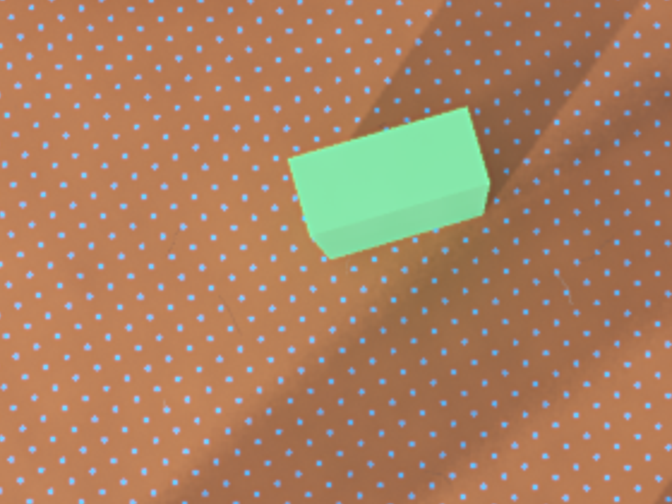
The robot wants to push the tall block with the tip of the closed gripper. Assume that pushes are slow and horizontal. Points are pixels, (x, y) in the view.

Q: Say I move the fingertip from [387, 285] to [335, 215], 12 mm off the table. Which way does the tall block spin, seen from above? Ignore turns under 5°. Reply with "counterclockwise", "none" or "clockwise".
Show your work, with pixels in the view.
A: In the view, it goes mostly up.
The center of mass is at [393, 189]. Projected to the push's height, it's at [396, 200].
The push's line passes left of the center of mass.
Pushing up, left of the center of mass, turns it clockwise.
Answer: clockwise
